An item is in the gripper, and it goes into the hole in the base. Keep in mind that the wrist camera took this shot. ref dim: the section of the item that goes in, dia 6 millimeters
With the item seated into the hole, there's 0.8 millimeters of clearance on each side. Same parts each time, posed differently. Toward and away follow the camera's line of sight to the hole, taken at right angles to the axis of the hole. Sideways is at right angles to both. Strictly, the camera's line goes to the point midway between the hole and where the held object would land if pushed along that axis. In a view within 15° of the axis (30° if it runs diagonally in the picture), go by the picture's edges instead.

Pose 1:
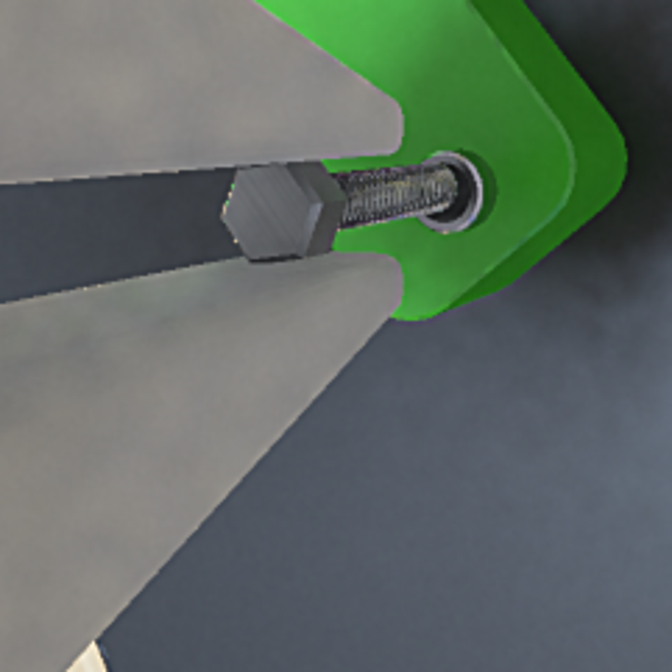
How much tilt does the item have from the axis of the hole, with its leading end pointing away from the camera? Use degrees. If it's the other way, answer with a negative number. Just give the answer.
0
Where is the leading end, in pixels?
(435, 187)
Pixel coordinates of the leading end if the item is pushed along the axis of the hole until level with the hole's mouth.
(452, 184)

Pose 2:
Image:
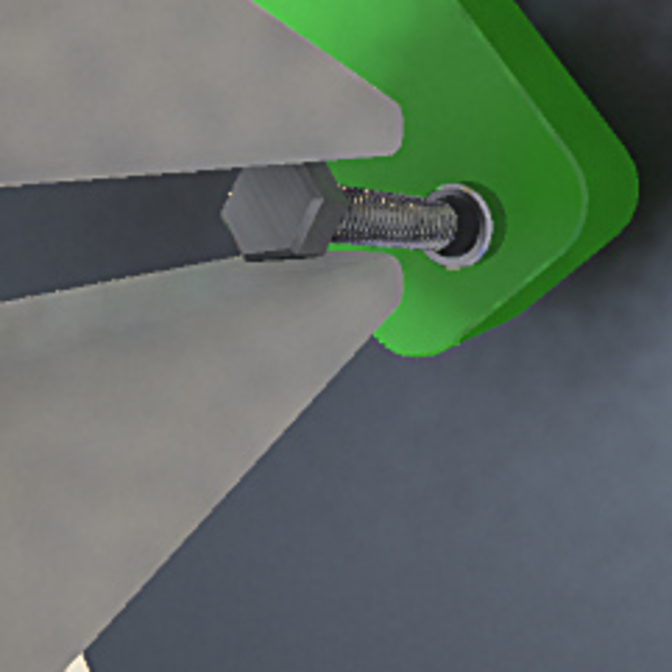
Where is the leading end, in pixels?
(435, 225)
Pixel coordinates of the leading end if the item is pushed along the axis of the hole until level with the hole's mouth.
(440, 224)

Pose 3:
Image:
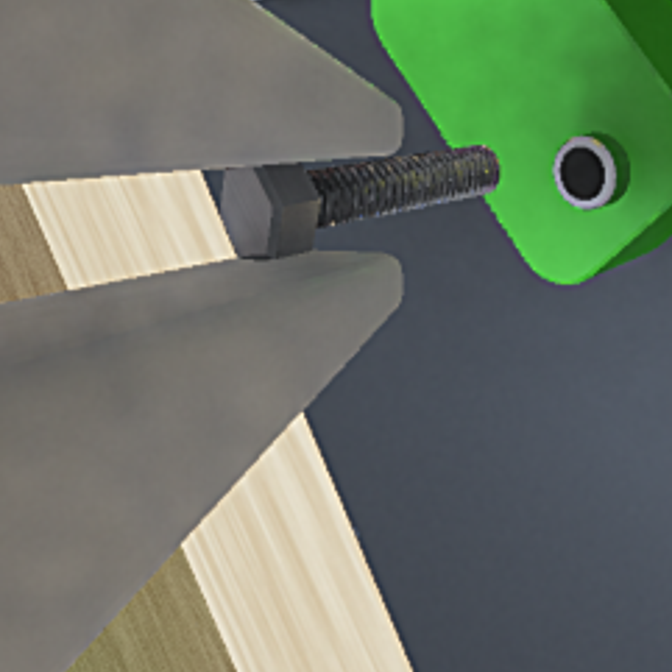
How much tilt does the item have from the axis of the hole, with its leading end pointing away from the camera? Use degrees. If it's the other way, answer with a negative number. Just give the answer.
-8
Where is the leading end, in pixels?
(484, 168)
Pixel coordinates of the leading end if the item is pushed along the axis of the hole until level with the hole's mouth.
(581, 148)

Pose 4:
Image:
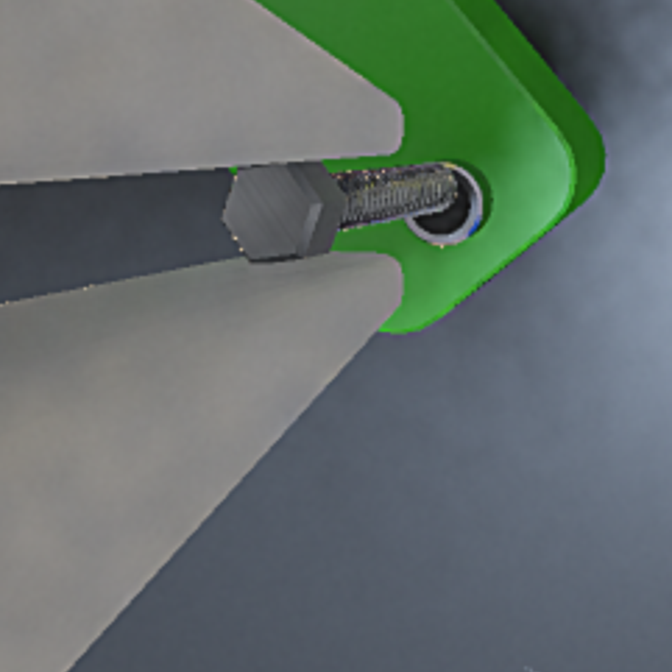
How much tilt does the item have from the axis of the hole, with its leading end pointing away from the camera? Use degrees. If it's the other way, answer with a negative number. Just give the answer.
-8
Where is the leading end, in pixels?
(435, 187)
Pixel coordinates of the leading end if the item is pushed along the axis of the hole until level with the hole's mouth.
(438, 186)

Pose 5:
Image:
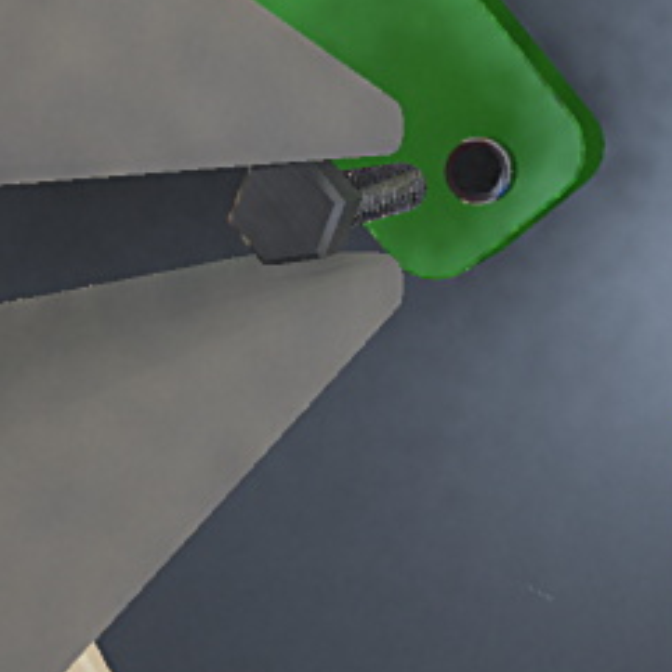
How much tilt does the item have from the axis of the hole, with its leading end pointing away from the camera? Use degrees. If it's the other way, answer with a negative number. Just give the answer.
0
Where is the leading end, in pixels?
(403, 186)
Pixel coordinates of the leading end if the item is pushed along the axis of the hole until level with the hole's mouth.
(476, 171)

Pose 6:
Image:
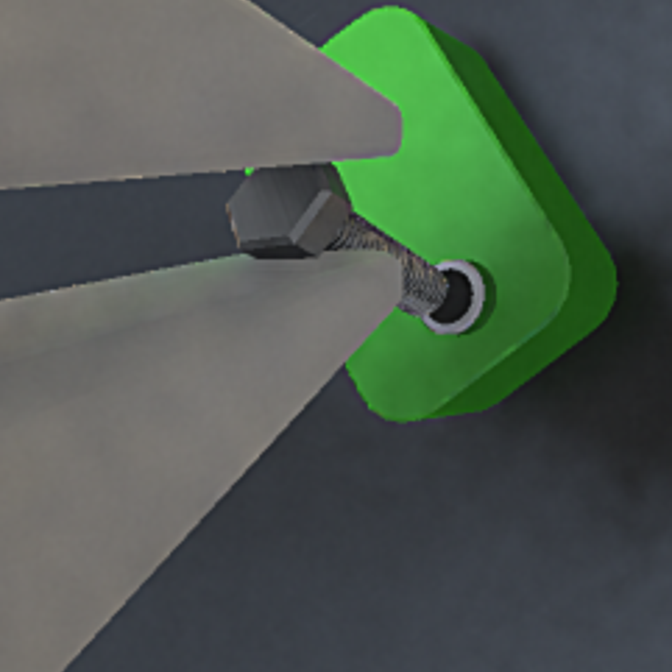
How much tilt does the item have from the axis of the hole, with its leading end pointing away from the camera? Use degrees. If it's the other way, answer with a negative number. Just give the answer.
-1
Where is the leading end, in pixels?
(424, 292)
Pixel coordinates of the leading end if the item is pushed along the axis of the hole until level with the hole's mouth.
(495, 298)

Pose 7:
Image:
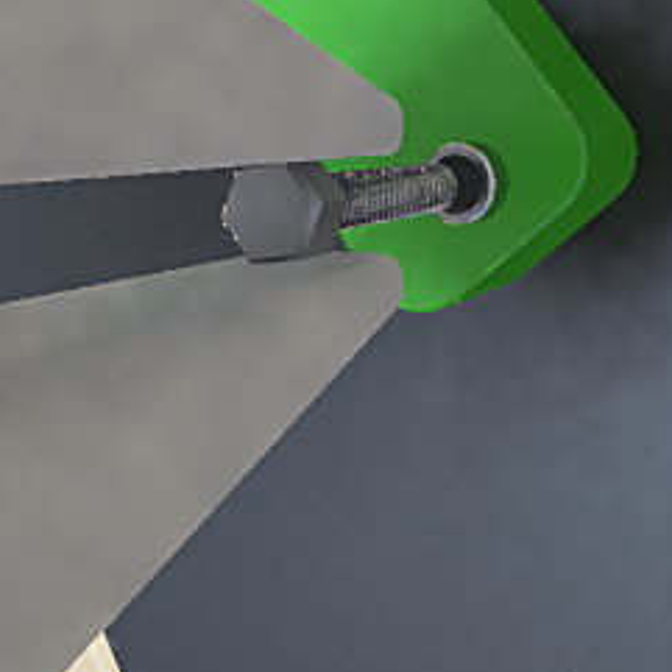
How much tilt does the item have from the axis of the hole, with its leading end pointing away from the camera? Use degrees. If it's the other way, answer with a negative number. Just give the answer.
0
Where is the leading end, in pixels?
(435, 187)
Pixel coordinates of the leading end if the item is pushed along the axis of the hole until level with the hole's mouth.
(455, 184)

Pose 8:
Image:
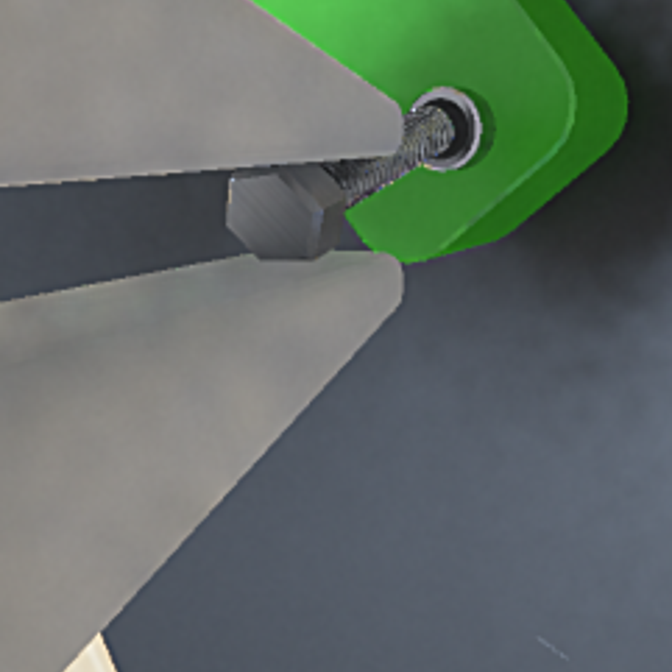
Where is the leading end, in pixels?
(431, 128)
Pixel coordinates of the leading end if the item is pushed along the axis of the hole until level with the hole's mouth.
(442, 128)
